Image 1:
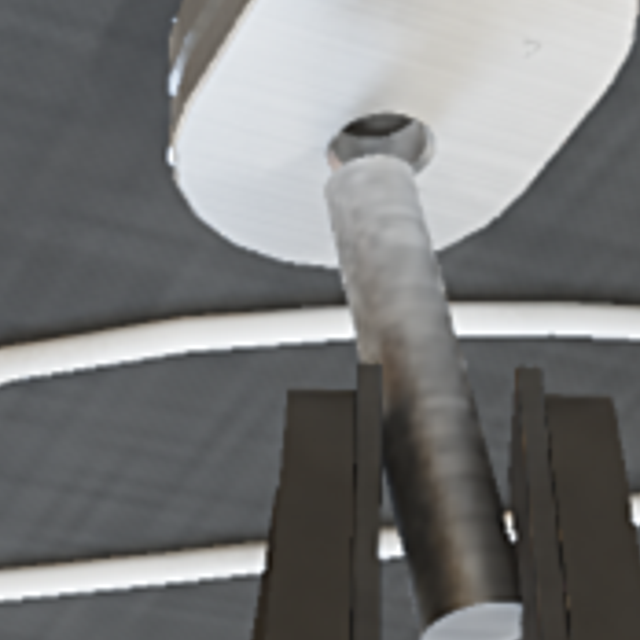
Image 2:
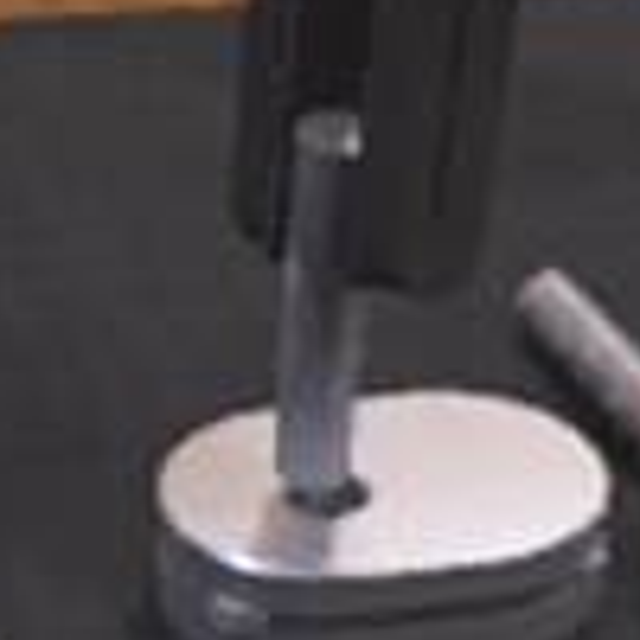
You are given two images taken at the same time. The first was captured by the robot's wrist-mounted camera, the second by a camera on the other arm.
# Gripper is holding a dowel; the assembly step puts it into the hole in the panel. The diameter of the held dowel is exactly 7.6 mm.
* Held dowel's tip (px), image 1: x=368, y=185
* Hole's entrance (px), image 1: x=381, y=150
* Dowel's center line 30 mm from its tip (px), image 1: x=452, y=530
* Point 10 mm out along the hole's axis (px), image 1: x=395, y=248
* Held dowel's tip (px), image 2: x=311, y=466
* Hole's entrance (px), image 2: x=327, y=492
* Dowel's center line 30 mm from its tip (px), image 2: x=332, y=200
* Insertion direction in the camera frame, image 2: [-0.03, 0.86, 0.52]
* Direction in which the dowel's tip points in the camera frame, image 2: [-0.06, 0.80, 0.59]
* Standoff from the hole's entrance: 3 mm
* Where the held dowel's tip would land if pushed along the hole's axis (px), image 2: x=311, y=490
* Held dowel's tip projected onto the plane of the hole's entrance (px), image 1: x=365, y=159

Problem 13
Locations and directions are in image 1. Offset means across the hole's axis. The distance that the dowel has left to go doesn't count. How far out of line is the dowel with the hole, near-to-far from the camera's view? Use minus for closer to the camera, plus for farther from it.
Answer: +1 mm

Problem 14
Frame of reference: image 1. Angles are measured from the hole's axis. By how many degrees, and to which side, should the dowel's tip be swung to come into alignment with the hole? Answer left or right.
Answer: 4.9 degrees, right

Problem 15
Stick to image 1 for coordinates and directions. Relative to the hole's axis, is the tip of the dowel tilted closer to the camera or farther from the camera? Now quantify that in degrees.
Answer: Closer, 2.6 degrees

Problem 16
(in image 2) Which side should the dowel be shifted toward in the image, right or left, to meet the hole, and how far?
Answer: Right, 2 mm

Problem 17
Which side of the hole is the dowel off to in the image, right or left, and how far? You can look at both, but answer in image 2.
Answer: Left, 2 mm
